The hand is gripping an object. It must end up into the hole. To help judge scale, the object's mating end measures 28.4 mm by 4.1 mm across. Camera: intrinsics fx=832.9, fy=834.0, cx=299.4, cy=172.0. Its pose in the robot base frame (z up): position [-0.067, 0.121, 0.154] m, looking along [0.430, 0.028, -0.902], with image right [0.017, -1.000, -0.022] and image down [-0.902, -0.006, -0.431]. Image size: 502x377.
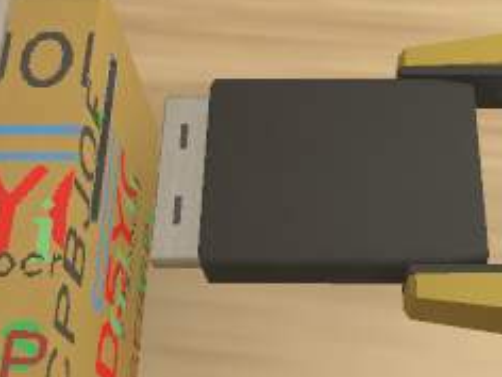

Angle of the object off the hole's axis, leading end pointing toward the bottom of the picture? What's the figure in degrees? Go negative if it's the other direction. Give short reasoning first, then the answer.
Leading end at (160, 178)
30 mm back along its center line: (356, 178)
If it were straight, that would be at (356, 178)
The difference has a component of 0.0 px toward the bottom of the picture
At about 6.58 px/mm, that's 0.0 / 6.58 = 0.0 mm
Its tail end leans asin(0.0 / 30) = 0° that way
Final answer: 0
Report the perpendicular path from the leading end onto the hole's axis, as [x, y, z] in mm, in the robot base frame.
[6.3, 0.0, 2.3]
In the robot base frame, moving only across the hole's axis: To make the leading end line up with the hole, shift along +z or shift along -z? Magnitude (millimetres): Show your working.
Move toward the bottom of the picture ≈ -6.7 mm, along [-0.89, 0.00, -0.45]
Move to the far side ≈ 0.8 mm, along [0.45, 0.00, -0.89]
z: -6.7 × -0.45 + 0.8 × -0.89 = 2.3 mm
Final answer: +z, 2.3 mm
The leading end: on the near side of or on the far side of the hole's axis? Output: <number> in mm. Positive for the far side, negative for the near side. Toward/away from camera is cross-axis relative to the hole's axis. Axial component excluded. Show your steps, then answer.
Leading end at (160, 178), hole at (104, 134)
Gap along the axis ≈ 8.8 mm
Pushed straight in, it lands at (103, 178)
Its miss has a component of 1.4 px to the near side
Scale that way ≈ 1.7 px/mm
Offset = 1.4 / 1.7 = 0.8 mm
Final answer: -0.8
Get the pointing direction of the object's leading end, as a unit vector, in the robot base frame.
[0.00, 1.00, 0.00]
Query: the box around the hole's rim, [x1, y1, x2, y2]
[90, 52, 116, 221]
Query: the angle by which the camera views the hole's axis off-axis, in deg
75 degrees
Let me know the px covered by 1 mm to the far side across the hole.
1.7
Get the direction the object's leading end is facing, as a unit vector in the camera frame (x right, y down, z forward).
[-1.00, 0.00, 0.03]
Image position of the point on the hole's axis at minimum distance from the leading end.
(161, 134)
